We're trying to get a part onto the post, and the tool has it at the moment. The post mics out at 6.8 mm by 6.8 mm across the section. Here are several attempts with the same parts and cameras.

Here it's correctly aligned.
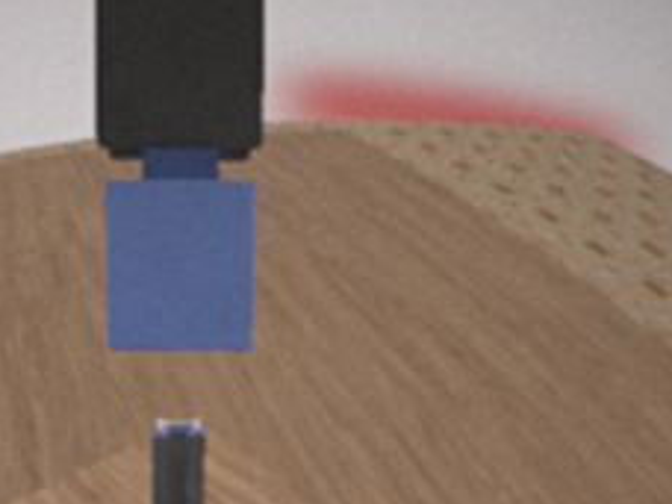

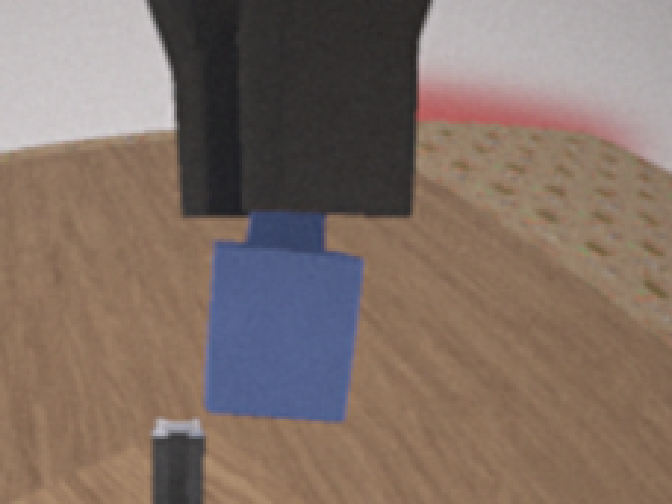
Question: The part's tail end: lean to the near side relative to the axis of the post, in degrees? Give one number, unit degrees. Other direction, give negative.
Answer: 1.7

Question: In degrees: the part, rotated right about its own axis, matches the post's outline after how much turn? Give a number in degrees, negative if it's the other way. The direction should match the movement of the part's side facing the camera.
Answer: 1.3

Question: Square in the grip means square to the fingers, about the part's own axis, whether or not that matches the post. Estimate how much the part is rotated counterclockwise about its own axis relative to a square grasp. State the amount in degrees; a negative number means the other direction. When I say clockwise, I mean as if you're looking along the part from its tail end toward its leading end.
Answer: -23.7

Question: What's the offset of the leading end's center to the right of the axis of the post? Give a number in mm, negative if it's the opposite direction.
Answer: 12

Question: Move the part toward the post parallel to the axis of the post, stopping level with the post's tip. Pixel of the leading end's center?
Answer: (268, 424)

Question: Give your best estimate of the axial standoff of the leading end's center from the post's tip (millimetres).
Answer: 3 mm

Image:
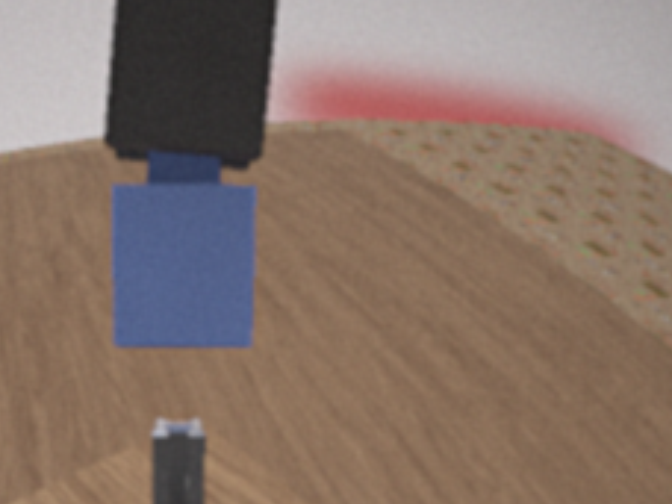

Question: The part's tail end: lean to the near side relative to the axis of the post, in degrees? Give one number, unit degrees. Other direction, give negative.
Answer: 0.0

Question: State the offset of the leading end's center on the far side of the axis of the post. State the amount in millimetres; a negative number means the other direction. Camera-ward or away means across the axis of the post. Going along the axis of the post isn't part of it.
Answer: 4

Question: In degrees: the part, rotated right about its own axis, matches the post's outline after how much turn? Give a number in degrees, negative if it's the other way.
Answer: 0.0

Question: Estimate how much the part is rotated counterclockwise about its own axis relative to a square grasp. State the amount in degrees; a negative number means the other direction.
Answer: 0.0

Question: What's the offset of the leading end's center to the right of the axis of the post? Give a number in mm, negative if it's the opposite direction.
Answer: 0

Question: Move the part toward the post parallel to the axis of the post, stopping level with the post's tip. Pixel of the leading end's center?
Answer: (181, 415)

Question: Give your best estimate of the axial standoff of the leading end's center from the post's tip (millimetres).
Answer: 10 mm
